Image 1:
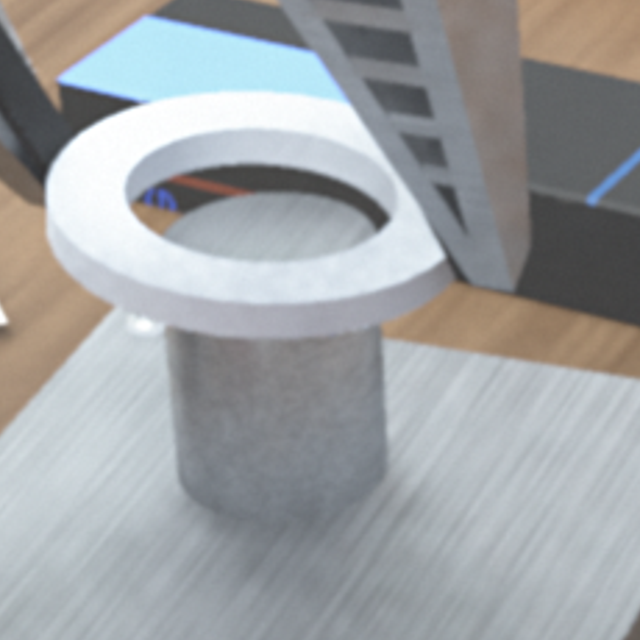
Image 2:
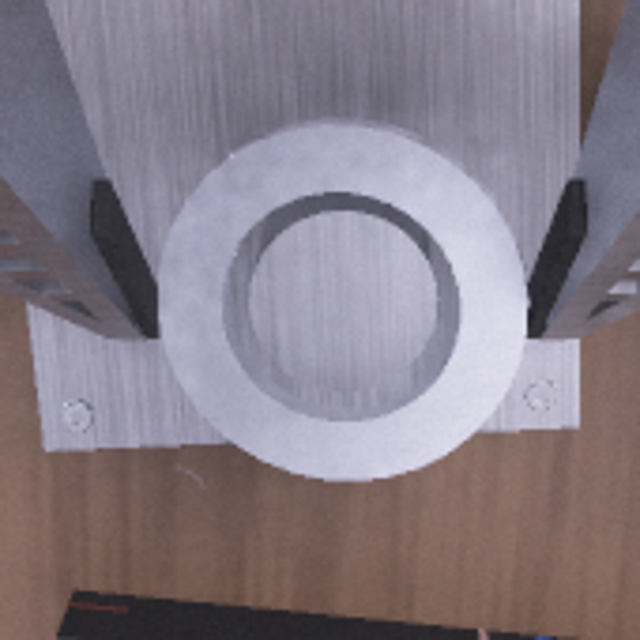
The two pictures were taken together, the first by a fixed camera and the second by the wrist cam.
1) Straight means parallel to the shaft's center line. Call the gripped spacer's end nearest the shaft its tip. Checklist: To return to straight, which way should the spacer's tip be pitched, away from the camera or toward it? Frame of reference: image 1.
The tip should be pitched 2° toward the camera.
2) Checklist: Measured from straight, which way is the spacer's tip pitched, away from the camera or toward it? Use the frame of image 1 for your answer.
The tip is pitched 2° away from the camera.
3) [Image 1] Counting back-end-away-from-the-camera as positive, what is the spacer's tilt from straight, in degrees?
-2 degrees
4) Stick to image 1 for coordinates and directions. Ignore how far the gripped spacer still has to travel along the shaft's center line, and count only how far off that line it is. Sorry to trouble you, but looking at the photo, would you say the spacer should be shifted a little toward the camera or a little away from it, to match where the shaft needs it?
away
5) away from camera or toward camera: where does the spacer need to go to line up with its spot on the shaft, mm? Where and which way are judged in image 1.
away from camera, 1 mm
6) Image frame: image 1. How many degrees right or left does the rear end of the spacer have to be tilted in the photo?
6° left.
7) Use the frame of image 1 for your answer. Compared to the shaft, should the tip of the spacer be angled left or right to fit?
Right.
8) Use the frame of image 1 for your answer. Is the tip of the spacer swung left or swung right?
It's swung left.
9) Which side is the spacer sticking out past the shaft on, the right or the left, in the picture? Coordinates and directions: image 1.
left
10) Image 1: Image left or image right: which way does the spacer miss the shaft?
Image left
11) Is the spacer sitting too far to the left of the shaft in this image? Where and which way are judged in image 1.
Yes
